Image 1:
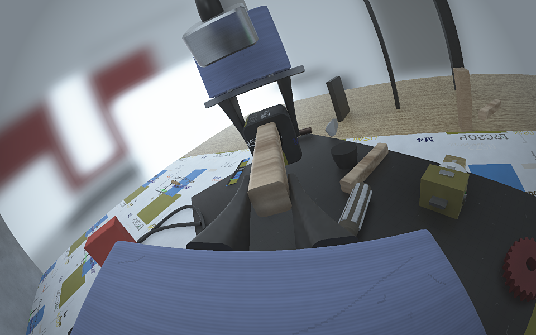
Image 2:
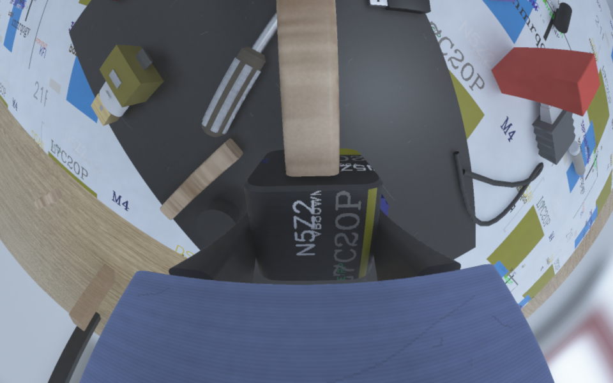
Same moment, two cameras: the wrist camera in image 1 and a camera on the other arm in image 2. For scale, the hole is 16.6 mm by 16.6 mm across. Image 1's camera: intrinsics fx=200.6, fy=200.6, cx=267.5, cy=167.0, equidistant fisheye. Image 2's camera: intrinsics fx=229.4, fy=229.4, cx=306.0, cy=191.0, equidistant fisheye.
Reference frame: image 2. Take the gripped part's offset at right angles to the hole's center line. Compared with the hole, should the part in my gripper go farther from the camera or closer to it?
It should go farther from the camera.
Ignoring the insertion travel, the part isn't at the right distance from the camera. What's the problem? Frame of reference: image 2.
It's too close to the camera.
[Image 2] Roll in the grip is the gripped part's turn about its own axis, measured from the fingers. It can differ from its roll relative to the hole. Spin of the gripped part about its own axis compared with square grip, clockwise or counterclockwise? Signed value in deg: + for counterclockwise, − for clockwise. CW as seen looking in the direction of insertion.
+16.9
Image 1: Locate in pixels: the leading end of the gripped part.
(268, 132)
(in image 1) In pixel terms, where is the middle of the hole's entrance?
(271, 139)
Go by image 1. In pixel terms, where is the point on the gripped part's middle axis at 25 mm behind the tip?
(268, 143)
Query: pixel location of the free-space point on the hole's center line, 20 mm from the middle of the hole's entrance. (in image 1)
(272, 150)
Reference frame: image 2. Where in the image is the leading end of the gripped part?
(312, 166)
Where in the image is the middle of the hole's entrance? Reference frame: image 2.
(313, 165)
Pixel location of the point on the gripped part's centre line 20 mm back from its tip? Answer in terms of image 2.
(310, 99)
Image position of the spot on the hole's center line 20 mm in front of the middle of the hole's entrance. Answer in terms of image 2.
(311, 104)
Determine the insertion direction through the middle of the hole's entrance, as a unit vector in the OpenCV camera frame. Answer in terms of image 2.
[0.03, 0.92, 0.39]
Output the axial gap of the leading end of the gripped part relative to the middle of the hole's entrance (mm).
1.8 mm
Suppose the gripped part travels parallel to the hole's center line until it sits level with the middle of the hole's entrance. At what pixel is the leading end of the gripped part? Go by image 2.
(312, 172)
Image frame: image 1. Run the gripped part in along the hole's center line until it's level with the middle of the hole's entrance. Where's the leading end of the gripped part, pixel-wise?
(268, 131)
